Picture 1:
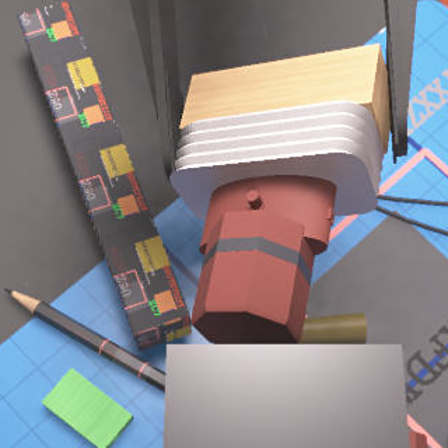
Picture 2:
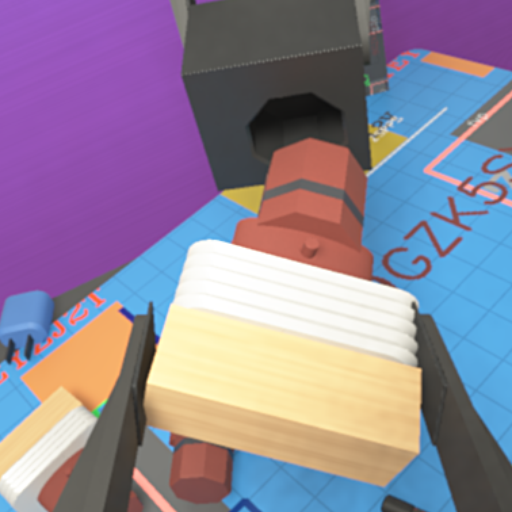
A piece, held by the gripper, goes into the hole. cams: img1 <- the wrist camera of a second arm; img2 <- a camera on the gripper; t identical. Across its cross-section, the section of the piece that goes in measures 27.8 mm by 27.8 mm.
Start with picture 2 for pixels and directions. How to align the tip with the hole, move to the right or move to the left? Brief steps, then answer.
Tip at (316, 175), hole at (297, 135)
Gap along the axis ≈ 15.9 mm
Pushed straight in, it lands at (313, 140)
Its miss has a component of 15.4 px to the right
Scale that way ≈ 3.26 px/mm
Offset = 15.4 / 3.26 = 4.7 mm
=> Left
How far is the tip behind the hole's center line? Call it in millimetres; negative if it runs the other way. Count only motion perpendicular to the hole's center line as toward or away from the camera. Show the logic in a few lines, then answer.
Picture 2: tip at (316, 175), hole at (297, 135)
Picture 1: tip at (244, 334), hole at (262, 386)
Let g be the gap along the axis, d the offset away from picture 2's camera, and s the offset to the right in picture 2
s ≈ 4.7 mm
In picture 2 it looks 12.1 mm out along the axis: 0.64 g + 0.77 d - 0.01 s = 12.1
In picture 1 it looks 14.1 mm out along the axis: 0.94 g - 0.33 d - 0.01 s = 14.1
Solving: g = 15.9 mm, d = 2.5 mm
=> 2.5
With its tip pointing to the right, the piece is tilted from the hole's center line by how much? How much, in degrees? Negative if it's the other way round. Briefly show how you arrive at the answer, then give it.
Tip at (316, 175)
50 mm back along its center line: (293, 315)
If it were straight, that would be at (328, 314)
The difference has a component of 35.7 px to the left
At about 4.07 px/mm, that's 35.7 / 4.07 = 8.8 mm
Its rear end leans asin(8.8 / 50) = 10° that way, so its tip points to the right
=> 10
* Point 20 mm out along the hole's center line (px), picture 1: (262, 315)
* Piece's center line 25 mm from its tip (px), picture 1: (260, 252)
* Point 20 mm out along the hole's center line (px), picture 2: (300, 179)
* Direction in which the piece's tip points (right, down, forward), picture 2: [0.18, -0.75, 0.63]
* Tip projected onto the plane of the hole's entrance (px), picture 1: (245, 390)
